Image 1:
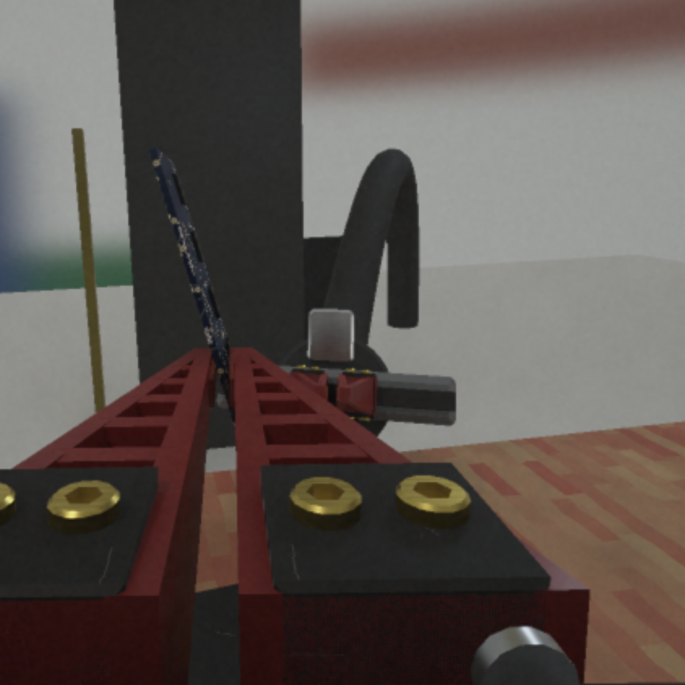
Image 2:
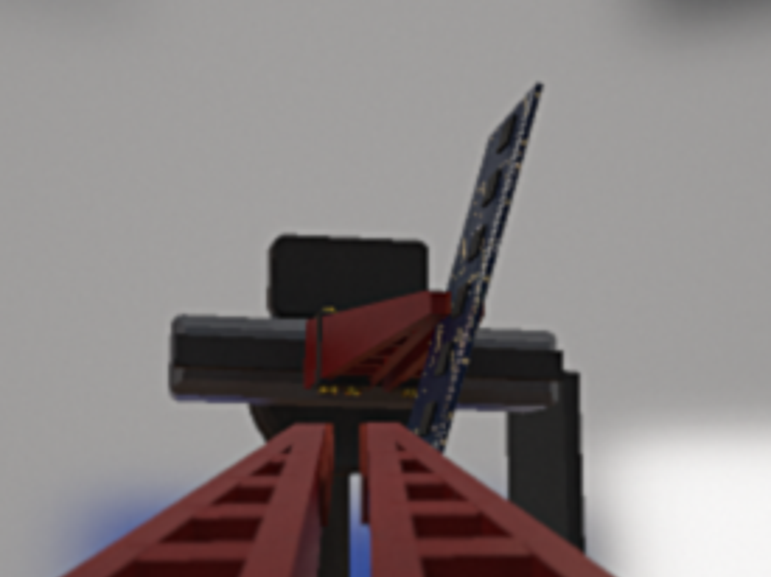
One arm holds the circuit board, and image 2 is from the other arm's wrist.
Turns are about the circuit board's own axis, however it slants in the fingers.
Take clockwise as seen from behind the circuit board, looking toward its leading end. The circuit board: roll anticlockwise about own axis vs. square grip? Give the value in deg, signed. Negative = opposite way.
16

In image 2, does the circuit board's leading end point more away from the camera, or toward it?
Toward

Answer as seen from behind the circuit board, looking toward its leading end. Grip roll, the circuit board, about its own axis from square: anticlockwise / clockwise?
Anticlockwise
